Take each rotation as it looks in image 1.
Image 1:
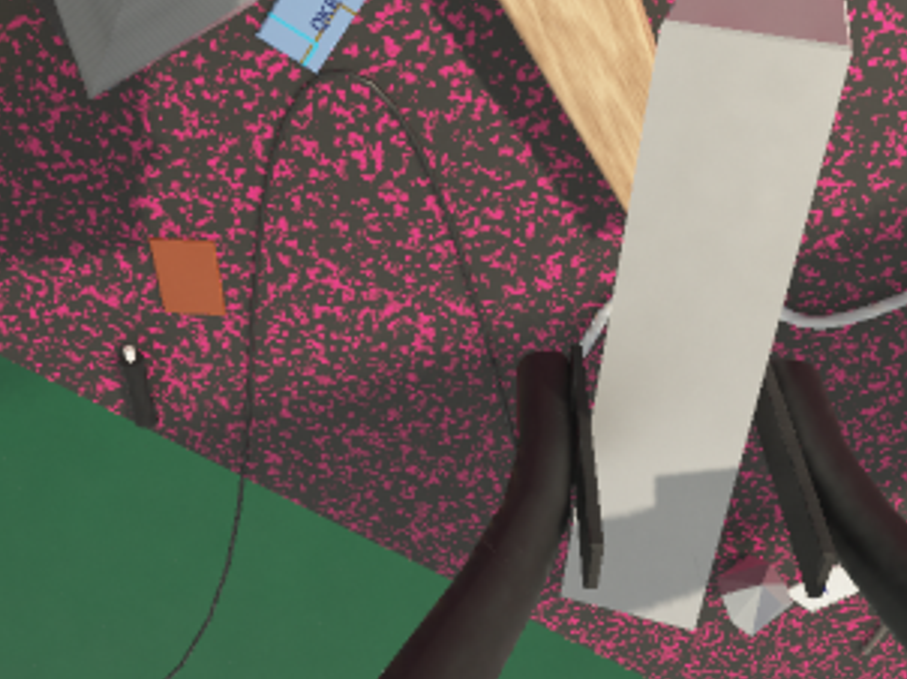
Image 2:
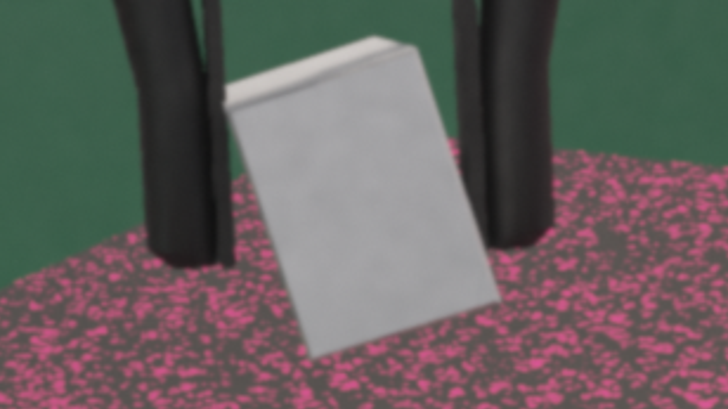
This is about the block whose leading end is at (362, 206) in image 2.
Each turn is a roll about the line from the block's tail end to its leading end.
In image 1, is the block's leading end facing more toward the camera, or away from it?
Away
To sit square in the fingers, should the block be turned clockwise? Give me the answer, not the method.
No
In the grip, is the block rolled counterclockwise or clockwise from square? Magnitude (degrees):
Clockwise, 15 degrees
